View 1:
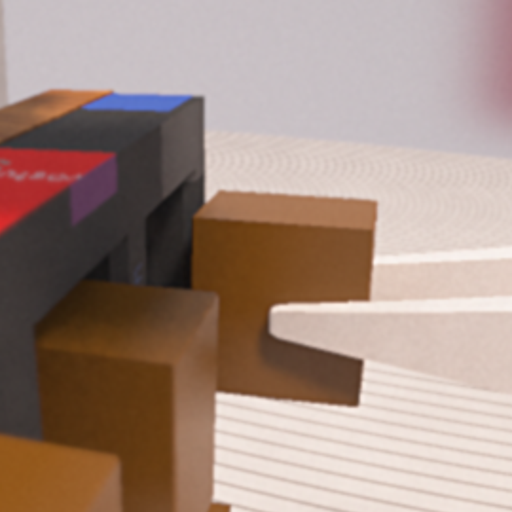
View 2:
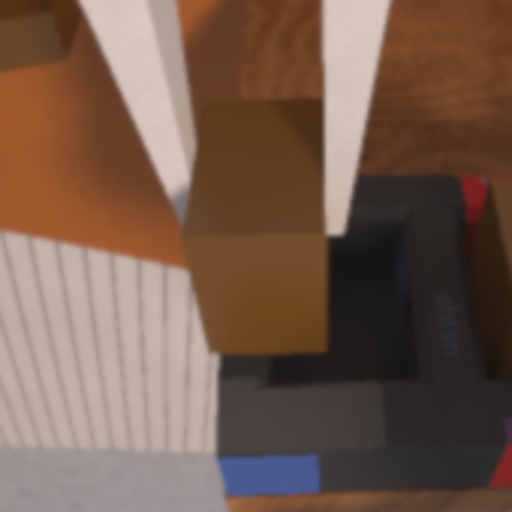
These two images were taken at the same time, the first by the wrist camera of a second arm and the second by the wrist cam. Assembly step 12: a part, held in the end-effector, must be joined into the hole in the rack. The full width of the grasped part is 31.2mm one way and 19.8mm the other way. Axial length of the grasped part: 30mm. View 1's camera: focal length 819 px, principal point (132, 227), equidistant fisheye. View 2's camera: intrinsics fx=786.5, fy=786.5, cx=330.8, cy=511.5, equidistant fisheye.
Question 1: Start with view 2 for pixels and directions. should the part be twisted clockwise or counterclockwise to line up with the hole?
counterclockwise
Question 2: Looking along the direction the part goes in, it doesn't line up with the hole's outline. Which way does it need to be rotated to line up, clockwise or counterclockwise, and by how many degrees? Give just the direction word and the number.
counterclockwise 2
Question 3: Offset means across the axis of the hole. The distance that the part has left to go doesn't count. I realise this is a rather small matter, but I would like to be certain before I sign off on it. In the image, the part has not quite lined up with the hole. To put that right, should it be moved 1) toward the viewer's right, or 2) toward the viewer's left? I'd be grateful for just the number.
1
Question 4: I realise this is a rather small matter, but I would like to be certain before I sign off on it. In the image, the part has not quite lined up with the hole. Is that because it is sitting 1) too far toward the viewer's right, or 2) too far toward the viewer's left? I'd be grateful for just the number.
2
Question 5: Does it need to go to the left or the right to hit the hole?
right
